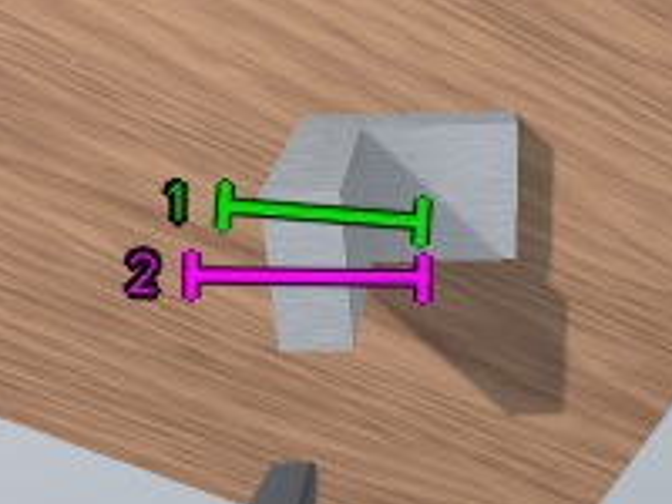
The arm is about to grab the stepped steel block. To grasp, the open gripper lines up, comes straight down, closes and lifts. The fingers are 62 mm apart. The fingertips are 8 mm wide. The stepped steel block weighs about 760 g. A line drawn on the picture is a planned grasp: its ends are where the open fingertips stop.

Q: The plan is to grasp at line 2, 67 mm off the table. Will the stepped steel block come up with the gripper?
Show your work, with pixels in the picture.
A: Open fingertips: (191, 275) and (423, 278)
Way in: clear.
Between the pads: nothing. They close 3 mm short of it.
Answer: No
